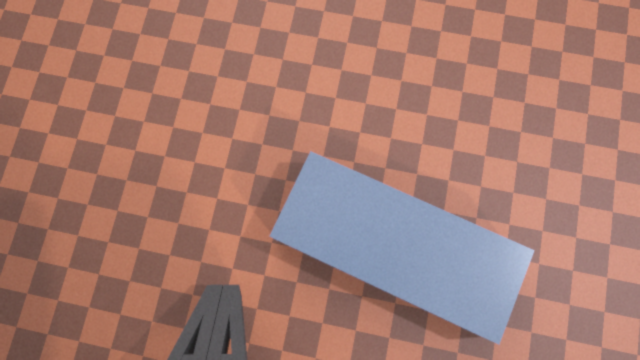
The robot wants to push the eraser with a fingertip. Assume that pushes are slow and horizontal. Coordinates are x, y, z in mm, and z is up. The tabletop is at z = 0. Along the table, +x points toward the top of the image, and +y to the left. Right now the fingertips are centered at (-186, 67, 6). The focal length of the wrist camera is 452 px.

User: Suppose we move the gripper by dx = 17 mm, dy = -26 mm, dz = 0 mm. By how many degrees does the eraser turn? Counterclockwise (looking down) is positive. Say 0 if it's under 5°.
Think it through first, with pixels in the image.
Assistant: The push goes from (224, 290) to (329, 222).
In the image, it goes mostly right.
The center of mass is at (396, 244).
The push's line passes above the center of mass.
Pushing right, above the center of mass, turns it clockwise.
Answer: -19
